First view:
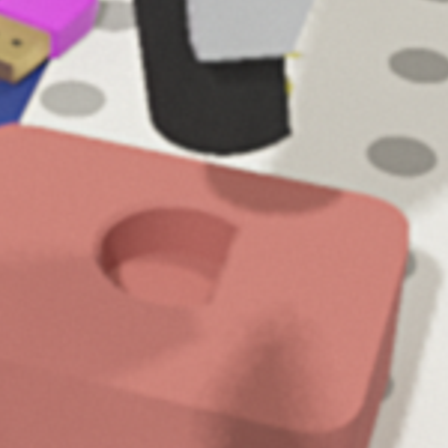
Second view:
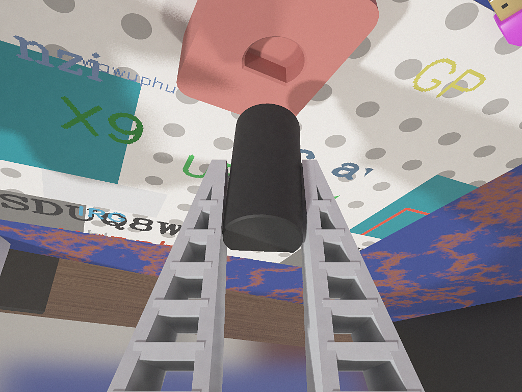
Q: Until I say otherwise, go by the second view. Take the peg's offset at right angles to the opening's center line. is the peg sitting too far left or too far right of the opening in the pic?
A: too far left
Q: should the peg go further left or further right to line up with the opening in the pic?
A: further right
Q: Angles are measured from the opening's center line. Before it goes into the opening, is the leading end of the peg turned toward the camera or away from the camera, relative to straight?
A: away
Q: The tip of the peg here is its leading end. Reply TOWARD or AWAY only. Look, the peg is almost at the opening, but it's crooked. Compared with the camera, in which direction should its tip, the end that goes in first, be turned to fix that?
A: TOWARD
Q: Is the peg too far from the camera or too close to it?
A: Too far from the camera, by 4.8 mm.
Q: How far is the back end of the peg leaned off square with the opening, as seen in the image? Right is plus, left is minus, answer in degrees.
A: -2°
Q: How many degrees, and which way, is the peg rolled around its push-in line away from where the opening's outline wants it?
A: 28° counterclockwise.
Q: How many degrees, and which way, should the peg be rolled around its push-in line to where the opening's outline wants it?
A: 28° clockwise.
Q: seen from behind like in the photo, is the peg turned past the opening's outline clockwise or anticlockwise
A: anticlockwise
